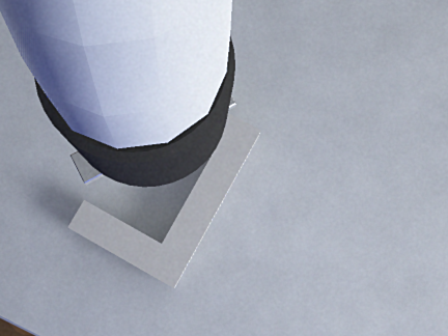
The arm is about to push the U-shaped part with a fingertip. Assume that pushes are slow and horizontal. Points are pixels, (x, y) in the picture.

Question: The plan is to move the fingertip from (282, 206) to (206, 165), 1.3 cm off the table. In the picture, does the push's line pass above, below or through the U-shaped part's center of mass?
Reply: Above it

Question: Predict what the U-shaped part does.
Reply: It slides, and turns counterclockwise by about 15° (seen from above).
